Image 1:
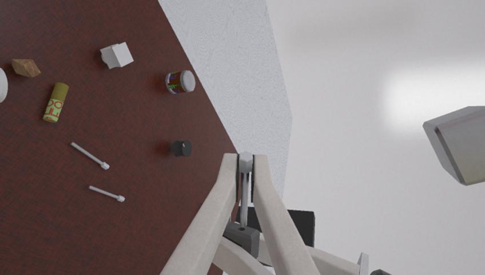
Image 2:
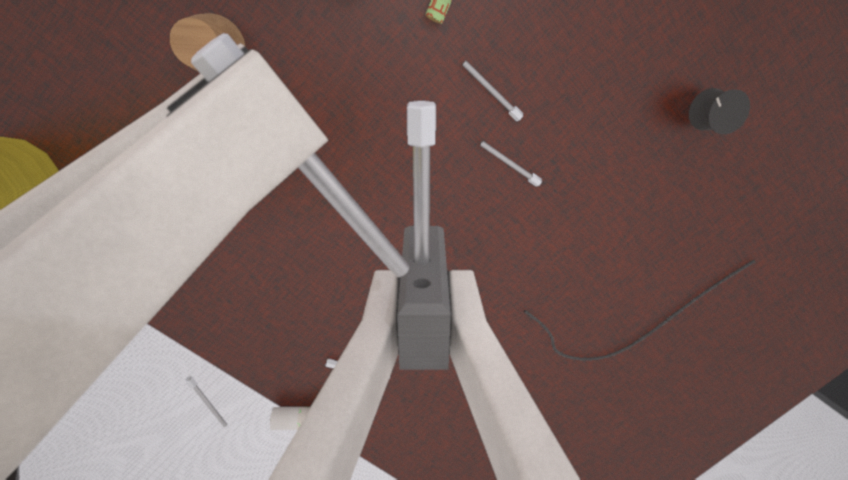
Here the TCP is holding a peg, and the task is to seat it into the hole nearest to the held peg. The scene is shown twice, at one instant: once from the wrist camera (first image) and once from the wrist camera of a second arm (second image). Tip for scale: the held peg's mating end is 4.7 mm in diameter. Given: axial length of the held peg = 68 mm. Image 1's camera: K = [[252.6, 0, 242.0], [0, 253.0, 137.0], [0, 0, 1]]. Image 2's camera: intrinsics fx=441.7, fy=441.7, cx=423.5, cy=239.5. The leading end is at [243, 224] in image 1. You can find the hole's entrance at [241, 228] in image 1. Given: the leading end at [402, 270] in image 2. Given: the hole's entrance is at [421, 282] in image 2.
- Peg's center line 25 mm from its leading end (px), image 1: [244, 203]
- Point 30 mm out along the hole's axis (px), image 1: [243, 189]
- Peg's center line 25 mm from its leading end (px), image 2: [348, 208]
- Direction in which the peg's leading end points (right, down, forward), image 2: [0.48, 0.63, 0.61]
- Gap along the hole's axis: 7 mm
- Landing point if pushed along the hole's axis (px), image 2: [403, 291]
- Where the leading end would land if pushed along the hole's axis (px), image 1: [242, 233]
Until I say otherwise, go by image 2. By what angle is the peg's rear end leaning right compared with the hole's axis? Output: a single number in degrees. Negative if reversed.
-29
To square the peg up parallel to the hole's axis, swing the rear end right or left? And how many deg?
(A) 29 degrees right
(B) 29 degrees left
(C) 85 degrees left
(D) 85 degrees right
A
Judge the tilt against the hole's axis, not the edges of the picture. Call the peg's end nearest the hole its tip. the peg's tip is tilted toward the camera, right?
no
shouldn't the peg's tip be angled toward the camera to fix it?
yes
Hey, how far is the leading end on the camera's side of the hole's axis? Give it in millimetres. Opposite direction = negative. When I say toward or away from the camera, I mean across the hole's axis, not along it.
4
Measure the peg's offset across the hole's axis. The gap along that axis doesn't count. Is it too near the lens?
Yes
